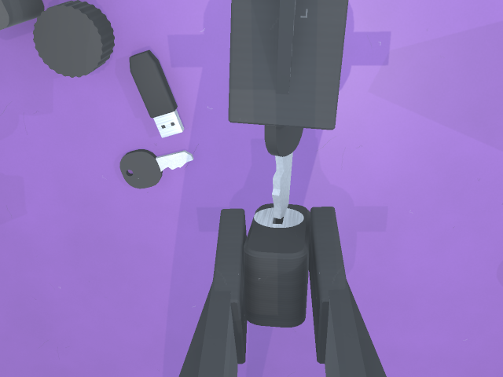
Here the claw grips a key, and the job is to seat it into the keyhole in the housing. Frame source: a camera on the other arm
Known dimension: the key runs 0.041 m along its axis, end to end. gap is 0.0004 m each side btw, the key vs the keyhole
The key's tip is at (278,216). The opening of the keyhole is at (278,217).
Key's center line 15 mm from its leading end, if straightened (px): (279,169)
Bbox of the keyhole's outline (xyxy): [272, 210, 284, 224]
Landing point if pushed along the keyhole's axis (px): (278,217)
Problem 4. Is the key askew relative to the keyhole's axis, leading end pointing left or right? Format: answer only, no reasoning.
Left
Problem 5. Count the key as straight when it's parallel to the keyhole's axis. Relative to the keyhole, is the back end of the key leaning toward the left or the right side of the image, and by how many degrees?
Toward the right side, 3 degrees
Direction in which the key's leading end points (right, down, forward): [-0.05, 0.95, 0.32]
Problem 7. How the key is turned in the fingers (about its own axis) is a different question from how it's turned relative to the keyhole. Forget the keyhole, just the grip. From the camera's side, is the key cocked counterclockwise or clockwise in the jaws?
clockwise
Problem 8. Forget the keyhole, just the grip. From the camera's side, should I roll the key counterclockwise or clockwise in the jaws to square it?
counterclockwise
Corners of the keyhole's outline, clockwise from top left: (275,210), (284,211), (282,224), (272,223)
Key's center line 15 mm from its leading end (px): (282,168)
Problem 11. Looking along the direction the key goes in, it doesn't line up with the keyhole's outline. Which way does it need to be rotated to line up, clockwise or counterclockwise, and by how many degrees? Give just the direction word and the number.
counterclockwise 18
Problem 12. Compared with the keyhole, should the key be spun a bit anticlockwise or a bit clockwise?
anticlockwise
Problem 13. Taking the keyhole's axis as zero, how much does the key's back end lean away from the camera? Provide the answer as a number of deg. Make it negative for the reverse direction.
2
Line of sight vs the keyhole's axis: 66°
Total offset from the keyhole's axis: 0 mm
